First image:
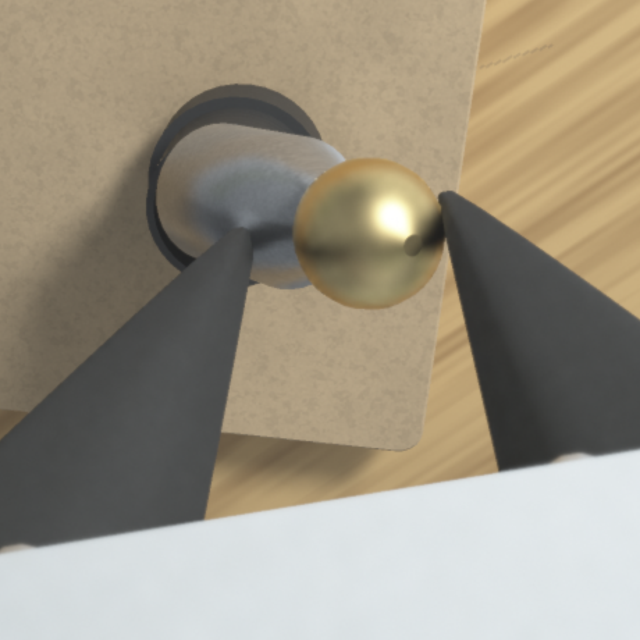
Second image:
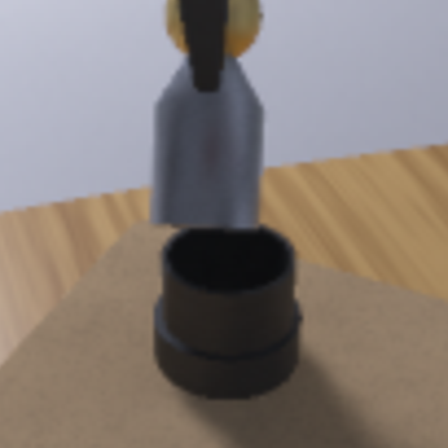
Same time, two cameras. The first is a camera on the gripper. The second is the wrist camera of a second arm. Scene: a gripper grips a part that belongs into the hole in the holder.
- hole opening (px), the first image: (229, 209)
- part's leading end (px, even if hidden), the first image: (219, 192)
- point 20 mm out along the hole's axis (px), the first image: (217, 249)
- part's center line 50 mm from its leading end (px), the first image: (390, 239)
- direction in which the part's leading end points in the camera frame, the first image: [-0.53, -0.09, 0.84]
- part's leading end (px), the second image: (204, 228)
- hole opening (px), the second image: (229, 255)
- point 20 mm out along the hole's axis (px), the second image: (230, 172)
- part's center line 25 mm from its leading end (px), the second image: (209, 109)
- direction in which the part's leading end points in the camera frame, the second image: [-0.04, 0.98, 0.17]
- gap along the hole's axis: 6.2 mm
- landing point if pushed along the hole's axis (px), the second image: (204, 253)
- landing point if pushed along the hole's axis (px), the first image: (222, 181)
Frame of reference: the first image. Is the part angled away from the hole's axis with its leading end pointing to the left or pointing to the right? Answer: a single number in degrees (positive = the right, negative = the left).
-28
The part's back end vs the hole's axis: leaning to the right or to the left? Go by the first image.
right
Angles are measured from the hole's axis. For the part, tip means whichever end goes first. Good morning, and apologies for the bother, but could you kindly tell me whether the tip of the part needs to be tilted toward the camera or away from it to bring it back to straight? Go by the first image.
Toward
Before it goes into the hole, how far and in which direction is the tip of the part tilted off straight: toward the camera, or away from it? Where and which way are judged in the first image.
19° away from the camera
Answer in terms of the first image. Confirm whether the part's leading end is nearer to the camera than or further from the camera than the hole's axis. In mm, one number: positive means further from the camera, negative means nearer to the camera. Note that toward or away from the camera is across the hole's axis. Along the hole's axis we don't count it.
-4.6
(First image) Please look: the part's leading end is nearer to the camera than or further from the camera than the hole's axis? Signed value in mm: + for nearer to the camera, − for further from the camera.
4.6
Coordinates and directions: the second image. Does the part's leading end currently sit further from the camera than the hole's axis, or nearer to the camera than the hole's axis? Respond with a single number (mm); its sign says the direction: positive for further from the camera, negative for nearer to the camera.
0.5
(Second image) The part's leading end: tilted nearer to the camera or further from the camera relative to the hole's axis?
nearer
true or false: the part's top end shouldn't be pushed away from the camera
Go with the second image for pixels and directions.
true
